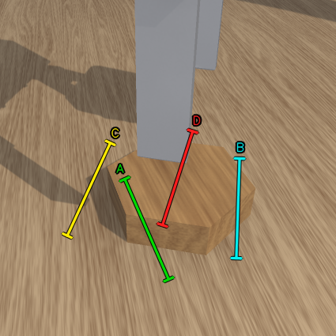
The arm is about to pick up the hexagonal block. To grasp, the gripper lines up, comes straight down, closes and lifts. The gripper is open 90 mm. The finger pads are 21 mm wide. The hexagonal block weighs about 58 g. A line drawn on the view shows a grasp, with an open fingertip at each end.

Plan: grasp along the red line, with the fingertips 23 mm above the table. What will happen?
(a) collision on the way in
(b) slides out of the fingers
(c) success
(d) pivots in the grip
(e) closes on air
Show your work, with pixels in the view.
Open fingertips: [162, 225] and [192, 131]
Way in: clear.
Between the pads: nothing. They close 3 mm short of it.
Answer: e
